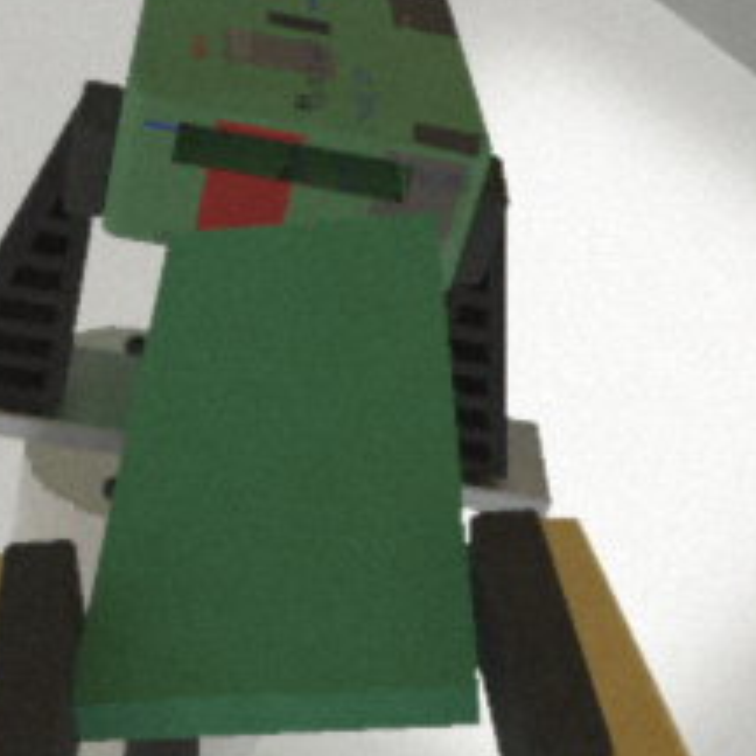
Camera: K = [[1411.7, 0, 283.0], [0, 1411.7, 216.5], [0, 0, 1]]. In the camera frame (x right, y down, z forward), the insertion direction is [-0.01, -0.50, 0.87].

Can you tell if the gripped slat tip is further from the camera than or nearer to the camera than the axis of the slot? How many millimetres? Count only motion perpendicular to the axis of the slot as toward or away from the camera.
5 mm nearer
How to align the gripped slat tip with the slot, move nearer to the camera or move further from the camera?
further
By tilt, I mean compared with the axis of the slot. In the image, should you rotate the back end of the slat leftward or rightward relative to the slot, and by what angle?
Rightward, 3°
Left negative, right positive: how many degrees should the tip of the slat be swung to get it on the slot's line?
-3°
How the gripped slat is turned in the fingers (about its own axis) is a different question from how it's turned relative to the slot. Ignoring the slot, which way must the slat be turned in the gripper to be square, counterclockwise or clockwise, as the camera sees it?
It must be turned clockwise in the gripper.
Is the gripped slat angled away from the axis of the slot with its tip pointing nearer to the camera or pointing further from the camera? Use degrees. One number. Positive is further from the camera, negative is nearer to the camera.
-1
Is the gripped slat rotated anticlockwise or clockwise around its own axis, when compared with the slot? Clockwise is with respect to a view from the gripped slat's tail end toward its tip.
anticlockwise
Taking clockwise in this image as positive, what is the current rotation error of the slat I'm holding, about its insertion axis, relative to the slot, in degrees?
-19°
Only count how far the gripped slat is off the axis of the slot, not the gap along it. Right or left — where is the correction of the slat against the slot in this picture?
Left
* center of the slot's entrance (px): (293, 163)
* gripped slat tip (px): (304, 238)
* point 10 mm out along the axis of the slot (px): (294, 197)
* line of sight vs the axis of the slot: 28 degrees
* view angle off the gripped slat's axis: 32 degrees
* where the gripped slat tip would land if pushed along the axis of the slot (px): (299, 129)
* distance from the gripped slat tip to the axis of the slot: 5 mm
